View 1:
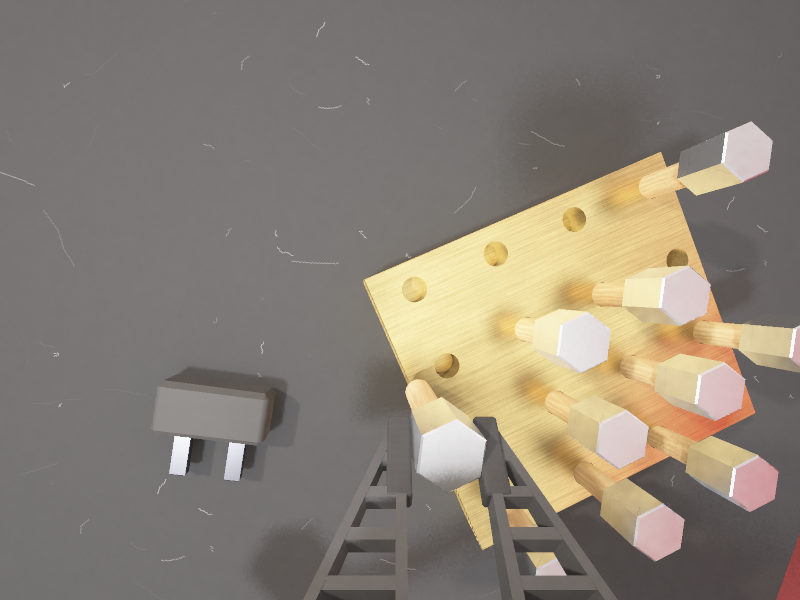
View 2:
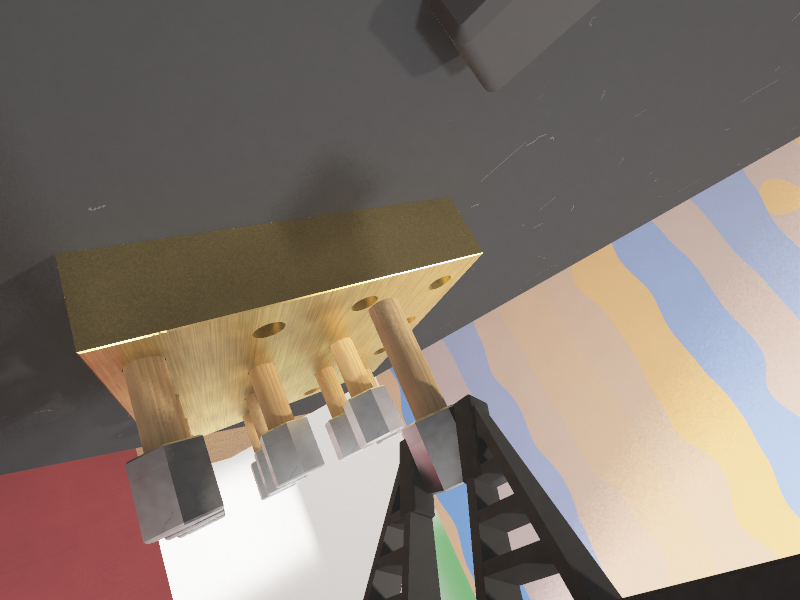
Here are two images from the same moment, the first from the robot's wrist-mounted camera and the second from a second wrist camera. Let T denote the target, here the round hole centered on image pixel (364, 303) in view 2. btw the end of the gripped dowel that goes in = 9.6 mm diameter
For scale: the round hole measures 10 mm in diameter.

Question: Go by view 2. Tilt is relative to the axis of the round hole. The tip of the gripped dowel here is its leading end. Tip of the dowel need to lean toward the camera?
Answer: Yes
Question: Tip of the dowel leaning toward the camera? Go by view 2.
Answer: No
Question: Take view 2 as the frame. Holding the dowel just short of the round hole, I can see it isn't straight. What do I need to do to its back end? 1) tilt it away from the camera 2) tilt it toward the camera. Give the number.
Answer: 1
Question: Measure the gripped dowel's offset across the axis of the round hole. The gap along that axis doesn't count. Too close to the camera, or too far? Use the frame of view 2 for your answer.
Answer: Too close.
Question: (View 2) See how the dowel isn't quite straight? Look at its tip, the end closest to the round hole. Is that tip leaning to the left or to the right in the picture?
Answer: Right
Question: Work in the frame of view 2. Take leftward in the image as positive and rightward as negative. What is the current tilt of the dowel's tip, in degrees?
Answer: -2°
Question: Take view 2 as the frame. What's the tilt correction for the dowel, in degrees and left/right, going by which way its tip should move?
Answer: 2° left
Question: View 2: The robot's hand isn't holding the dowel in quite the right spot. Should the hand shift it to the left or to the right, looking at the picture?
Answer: It should shift it to the left.
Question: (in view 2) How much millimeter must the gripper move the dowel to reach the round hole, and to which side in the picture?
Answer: 5.1 mm to the left
